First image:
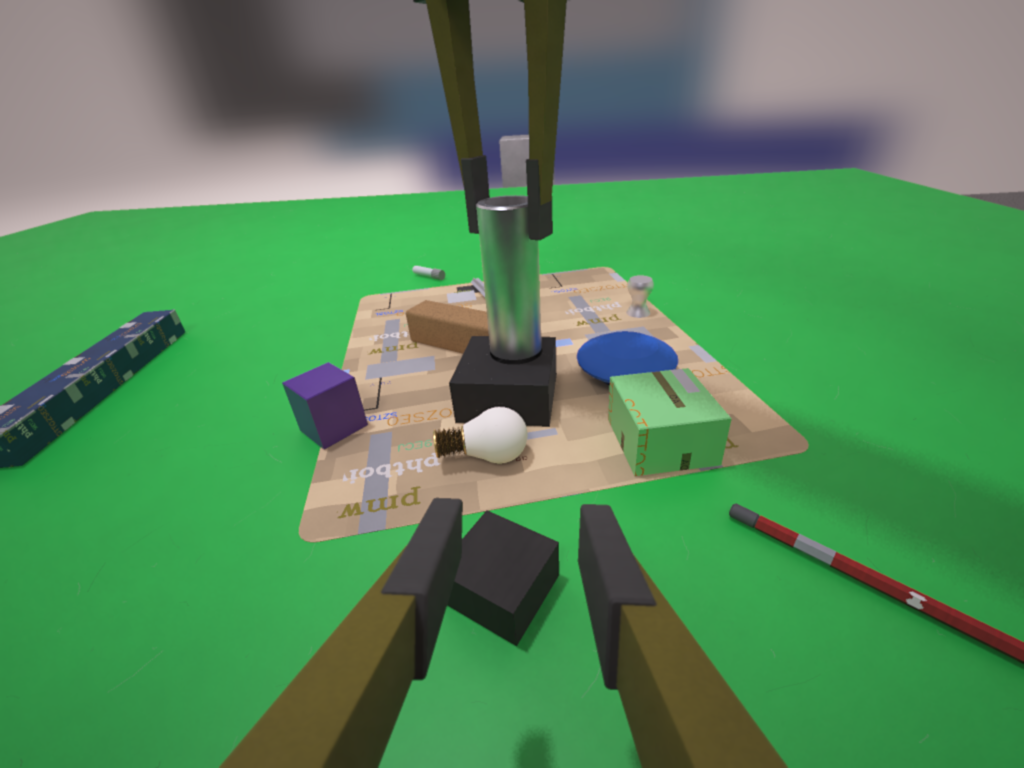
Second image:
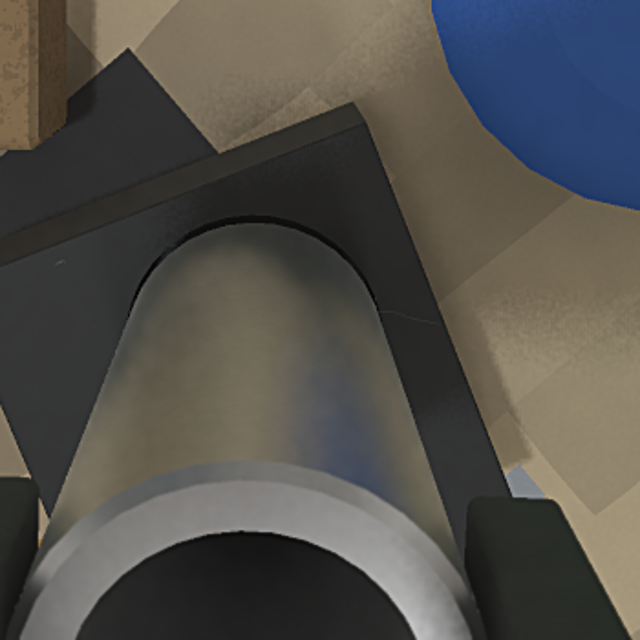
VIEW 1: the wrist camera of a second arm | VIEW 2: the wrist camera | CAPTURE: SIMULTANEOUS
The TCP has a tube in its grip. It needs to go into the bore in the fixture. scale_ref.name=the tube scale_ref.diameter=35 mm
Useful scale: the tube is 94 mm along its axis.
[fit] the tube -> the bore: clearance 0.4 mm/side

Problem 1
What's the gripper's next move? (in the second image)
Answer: It's lined up and straight, so push it straight in.
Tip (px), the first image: [515, 347]
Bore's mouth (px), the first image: [516, 351]
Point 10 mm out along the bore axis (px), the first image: [515, 338]
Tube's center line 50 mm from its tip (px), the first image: [511, 275]
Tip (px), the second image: [254, 349]
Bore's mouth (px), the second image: [254, 342]
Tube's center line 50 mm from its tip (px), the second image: [251, 481]
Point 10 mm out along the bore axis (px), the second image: [253, 362]
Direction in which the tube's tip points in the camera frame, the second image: [0.02, -0.10, 1.00]
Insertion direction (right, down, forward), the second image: [0.02, -0.10, 0.99]
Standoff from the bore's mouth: 3.4 mm
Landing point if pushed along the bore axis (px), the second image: [254, 343]
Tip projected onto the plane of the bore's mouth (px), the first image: [516, 351]
